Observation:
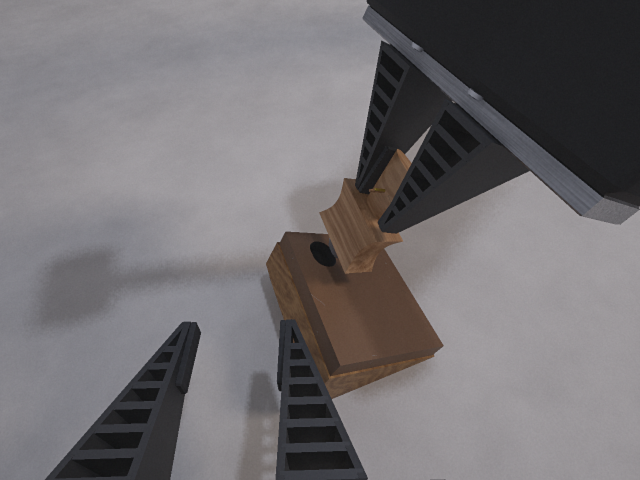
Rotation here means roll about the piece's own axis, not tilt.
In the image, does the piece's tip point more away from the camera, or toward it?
away

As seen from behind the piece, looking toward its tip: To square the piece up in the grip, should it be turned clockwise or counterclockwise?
clockwise
